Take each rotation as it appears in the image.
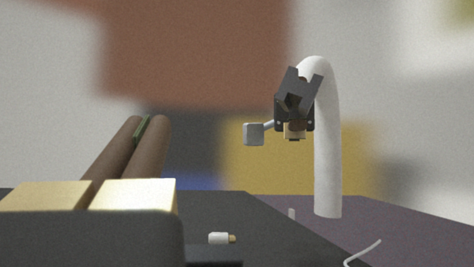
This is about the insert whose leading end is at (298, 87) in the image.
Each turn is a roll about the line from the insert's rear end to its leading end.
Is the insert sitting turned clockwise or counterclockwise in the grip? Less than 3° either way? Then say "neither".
Clockwise
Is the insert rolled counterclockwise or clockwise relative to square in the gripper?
Clockwise
